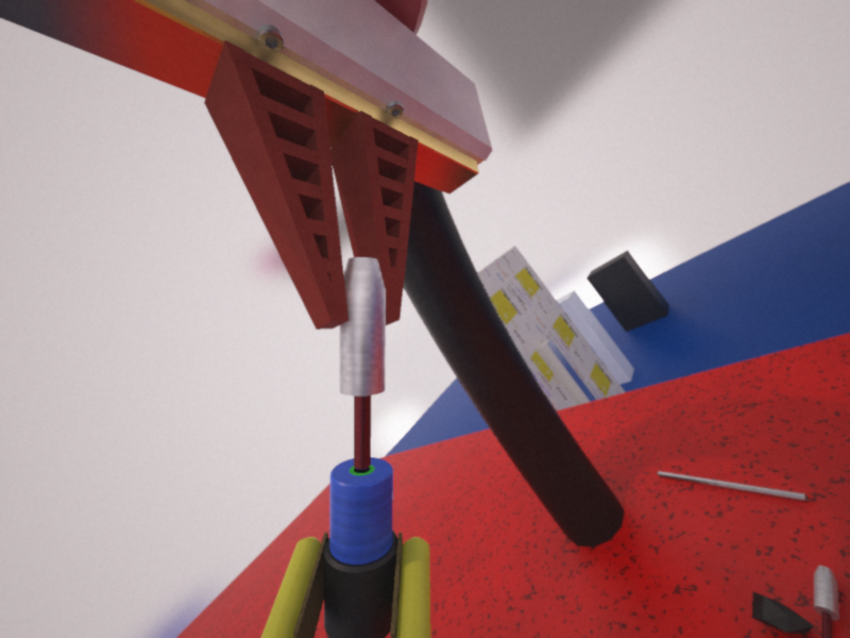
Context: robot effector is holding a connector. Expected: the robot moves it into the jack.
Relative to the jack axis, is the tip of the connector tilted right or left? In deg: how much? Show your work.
Tip at (362, 467)
30 mm back along its center line: (362, 338)
If it were straight, that would be at (362, 338)
The difference has a component of 0.1 px right
At about 4.4 px/mm, that's 0.1 / 4.4 = 0.0 mm
Its rear end leans asin(0.0 / 30) = 0° that way
Answer: 0 degrees
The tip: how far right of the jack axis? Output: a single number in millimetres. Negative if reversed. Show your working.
Tip at (362, 467), jack at (362, 469)
Gap along the axis ≈ 4.9 mm
Pushed straight in, it lands at (362, 487)
Its miss has a component of 0.2 px right
Scale that way ≈ 4.13 px/mm
Offset = 0.2 / 4.13 = 0.0 mm
Answer: 0.0
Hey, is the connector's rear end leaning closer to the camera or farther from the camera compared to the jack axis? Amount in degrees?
0 degrees
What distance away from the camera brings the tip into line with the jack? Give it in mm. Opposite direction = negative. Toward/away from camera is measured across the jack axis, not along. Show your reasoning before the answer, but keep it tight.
Tip at (362, 467), jack at (362, 469)
Gap along the axis ≈ 4.9 mm
Pushed straight in, it lands at (362, 487)
Its miss has a component of 18.2 px closer to the camera
Scale that way ≈ 1.99 px/mm
Offset = 18.2 / 1.99 = 9.1 mm
Answer: 9.1
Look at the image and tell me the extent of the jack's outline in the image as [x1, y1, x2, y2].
[353, 465, 370, 473]
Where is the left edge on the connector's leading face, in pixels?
(356, 467)
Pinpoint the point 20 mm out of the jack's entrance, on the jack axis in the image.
(362, 393)
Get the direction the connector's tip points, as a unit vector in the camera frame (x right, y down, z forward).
[-0.01, 1.00, 0.02]
